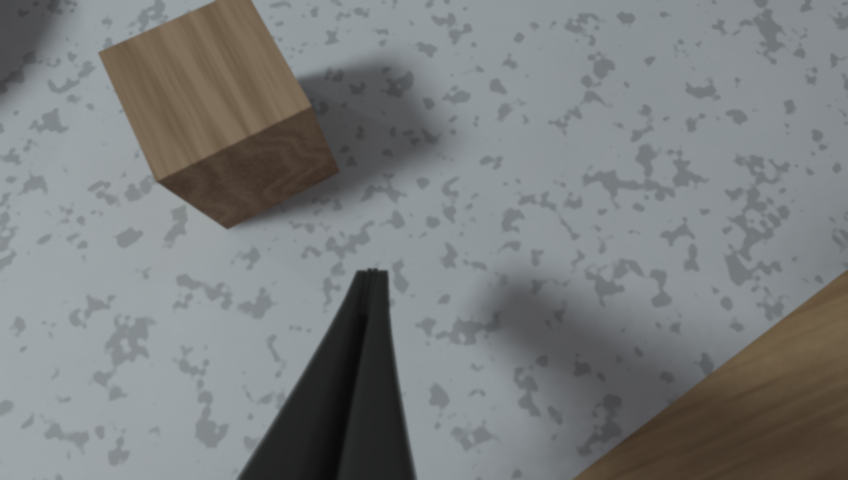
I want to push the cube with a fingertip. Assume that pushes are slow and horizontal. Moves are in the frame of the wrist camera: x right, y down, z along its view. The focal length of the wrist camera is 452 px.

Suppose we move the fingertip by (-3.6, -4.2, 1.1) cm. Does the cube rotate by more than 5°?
No
